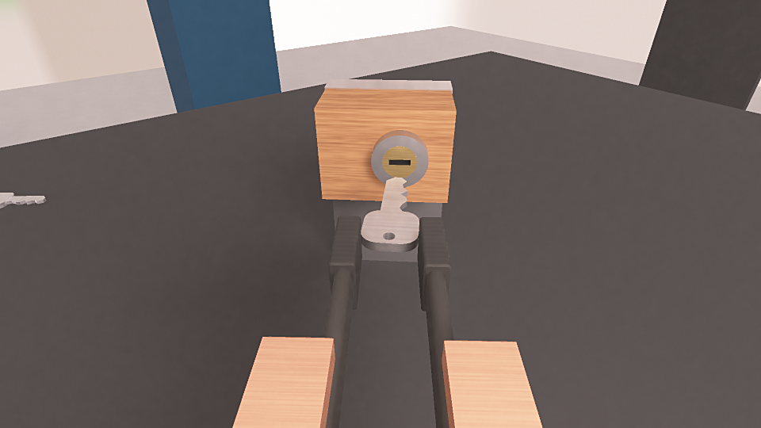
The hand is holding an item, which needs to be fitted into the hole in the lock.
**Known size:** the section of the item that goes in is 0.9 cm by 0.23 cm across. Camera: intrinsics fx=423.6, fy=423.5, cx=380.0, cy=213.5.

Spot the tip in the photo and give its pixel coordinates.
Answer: [398, 180]
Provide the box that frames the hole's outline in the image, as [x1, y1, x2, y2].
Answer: [388, 159, 410, 165]
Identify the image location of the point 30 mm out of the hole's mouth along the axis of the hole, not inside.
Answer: [397, 198]
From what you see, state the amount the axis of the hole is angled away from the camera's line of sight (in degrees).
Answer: 26°
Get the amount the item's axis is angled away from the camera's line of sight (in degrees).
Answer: 29°
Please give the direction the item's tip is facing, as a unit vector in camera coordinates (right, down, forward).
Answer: [0.11, -0.55, 0.83]
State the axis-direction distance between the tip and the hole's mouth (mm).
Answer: 15.5 mm
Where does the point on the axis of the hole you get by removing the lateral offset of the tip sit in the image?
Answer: [398, 179]
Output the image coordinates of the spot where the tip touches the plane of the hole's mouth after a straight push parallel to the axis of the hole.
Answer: [399, 162]
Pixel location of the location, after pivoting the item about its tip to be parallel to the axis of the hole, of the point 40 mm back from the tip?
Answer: [394, 240]
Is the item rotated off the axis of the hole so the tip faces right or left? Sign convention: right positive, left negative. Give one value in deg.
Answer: 3
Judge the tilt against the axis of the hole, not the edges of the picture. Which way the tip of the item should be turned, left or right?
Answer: It should be turned to the left.
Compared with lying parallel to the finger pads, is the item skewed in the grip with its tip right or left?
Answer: Right
